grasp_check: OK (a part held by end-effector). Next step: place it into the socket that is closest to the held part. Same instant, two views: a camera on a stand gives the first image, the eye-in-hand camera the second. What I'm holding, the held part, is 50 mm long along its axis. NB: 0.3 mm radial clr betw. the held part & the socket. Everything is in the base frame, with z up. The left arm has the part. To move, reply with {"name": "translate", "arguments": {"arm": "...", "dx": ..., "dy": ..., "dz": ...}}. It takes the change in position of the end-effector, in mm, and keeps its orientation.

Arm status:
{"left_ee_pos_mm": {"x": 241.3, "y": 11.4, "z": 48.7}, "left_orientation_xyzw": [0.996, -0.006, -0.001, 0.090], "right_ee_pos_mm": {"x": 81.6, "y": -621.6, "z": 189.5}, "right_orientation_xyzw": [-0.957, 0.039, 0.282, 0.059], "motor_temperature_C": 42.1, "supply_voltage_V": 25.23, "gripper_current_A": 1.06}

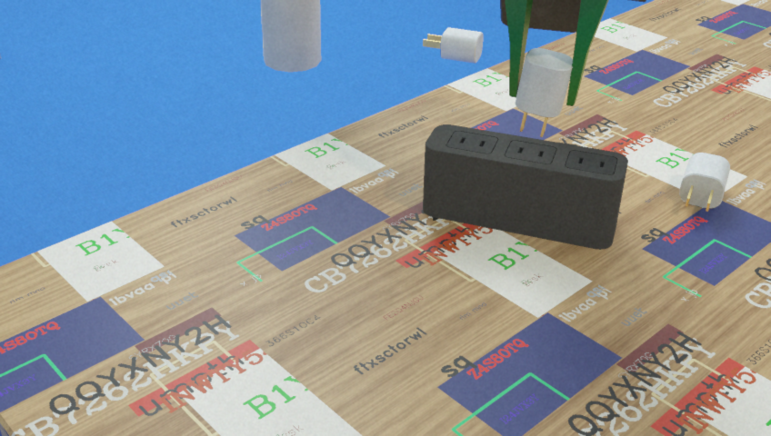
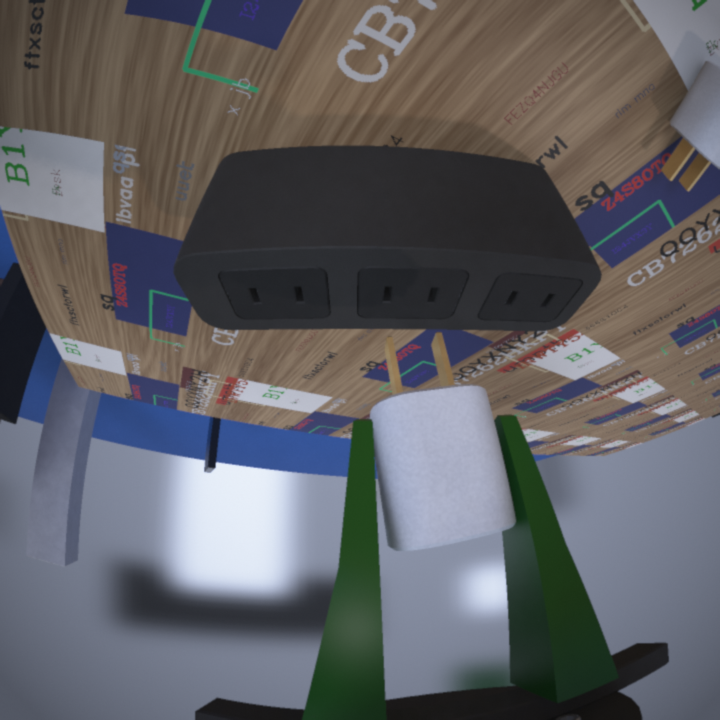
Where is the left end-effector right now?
{"x": 241.3, "y": 11.4, "z": 48.7}
